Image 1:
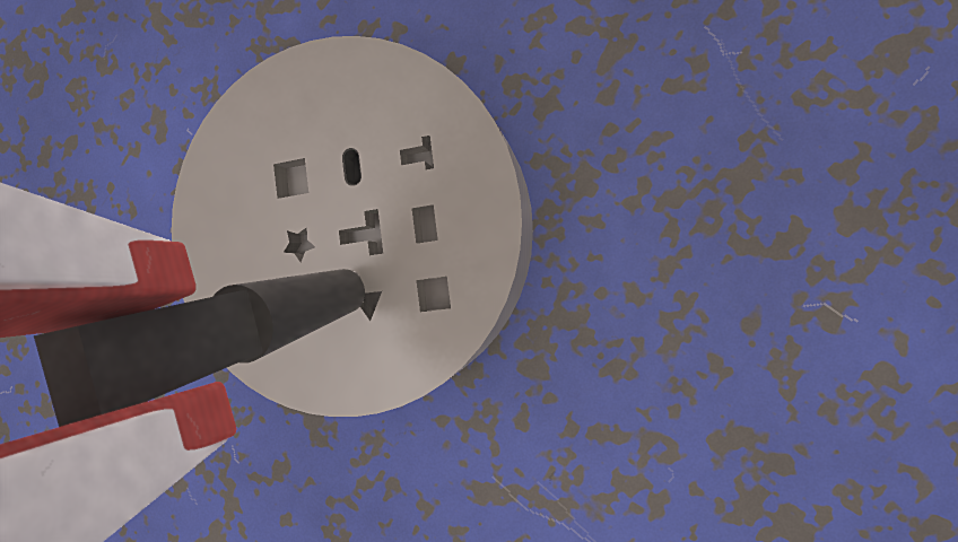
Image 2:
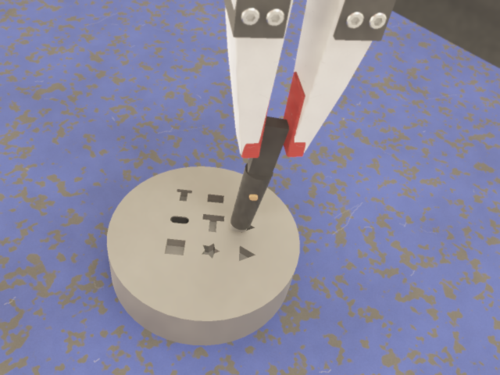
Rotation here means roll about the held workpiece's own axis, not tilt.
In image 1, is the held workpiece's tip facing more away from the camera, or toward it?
Away

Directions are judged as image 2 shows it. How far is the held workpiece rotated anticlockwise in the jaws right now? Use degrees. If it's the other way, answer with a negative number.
-7

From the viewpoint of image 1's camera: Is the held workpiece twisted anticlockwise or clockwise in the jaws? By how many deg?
Clockwise, 7°

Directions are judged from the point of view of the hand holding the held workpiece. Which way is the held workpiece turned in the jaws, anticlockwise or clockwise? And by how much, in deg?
Clockwise, 7°

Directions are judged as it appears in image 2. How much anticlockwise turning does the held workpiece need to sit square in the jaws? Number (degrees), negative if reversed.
7
